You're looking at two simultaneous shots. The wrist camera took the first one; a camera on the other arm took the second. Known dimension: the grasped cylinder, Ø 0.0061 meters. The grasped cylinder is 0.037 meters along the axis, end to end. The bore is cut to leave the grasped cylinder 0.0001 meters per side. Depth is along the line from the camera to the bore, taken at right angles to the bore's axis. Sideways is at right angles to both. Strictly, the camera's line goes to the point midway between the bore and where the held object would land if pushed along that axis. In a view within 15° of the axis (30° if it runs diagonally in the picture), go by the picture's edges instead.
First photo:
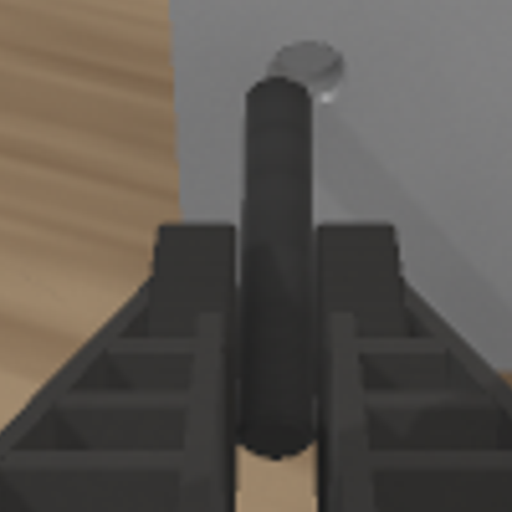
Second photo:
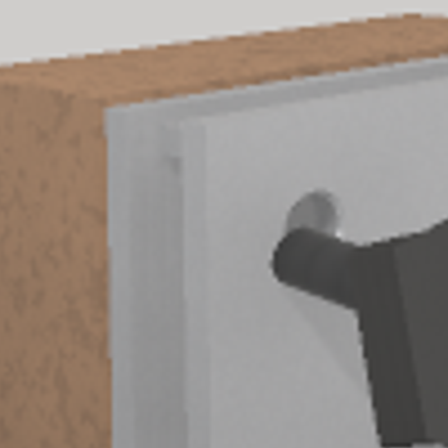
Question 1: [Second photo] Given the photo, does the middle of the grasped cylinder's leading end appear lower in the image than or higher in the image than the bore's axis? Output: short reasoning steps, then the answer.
Tip at (294, 255), bore at (315, 226)
Gap along the axis ≈ 0.3 mm
Pushed straight in, it lands at (292, 254)
Its miss has a component of 32.2 px down in the image
Scale that way ≈ 10.03 px/mm
Offset = 32.2 / 10.03 = 3.2 mm
So: lower
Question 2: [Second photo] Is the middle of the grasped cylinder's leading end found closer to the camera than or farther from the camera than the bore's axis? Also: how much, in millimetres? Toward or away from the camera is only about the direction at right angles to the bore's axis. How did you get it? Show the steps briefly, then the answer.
The second photo: tip at (294, 255), bore at (315, 226)
The first photo: tip at (278, 96), bore at (308, 74)
Let g be the gap along the axis, d the offset away from the second photo's camera, and s the offset downward in the second photo
s ≈ 3.2 mm
In the second photo it looks -1.1 mm out along the axis: 0.59 g + 0.81 d - 0.01 s = -1.1
In the first photo it looks -2.8 mm across the axis (right is positive): 0.91 d - 0.41 s = -2.8
Solving: g = 0.4 mm, d = -1.6 mm
So: closer, 1.6 mm
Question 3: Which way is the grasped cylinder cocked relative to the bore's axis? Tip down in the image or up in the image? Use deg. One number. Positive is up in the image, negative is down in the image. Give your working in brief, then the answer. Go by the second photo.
Tip at (294, 255)
10 mm back along its center line: (352, 276)
If it were straight, that would be at (353, 268)
The difference has a component of 7.4 px down in the image
At about 10.45 px/mm, that's 7.4 / 10.45 = 0.7 mm
Its rear end leans asin(0.7 / 10) = 4° that way, so its tip points up in the image
So: +4
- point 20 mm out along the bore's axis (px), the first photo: (312, 228)
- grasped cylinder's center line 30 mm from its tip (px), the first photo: (276, 362)
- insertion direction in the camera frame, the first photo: [0.00, -0.64, 0.77]
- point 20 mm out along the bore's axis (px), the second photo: (436, 253)
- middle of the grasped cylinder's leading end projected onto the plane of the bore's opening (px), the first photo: (278, 94)
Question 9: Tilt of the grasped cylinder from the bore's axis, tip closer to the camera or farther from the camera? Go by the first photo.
closer
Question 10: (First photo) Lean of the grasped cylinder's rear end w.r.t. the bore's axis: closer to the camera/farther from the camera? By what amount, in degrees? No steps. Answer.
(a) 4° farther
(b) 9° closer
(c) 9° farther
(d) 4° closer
a
